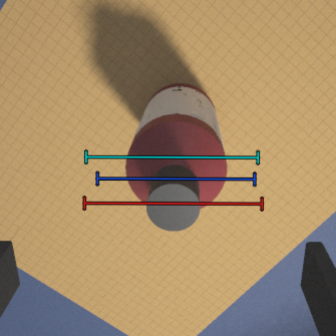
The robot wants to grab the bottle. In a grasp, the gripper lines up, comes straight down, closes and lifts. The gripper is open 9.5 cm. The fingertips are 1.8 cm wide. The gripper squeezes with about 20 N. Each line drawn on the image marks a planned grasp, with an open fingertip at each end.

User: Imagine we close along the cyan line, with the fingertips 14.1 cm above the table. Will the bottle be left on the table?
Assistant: Yes.
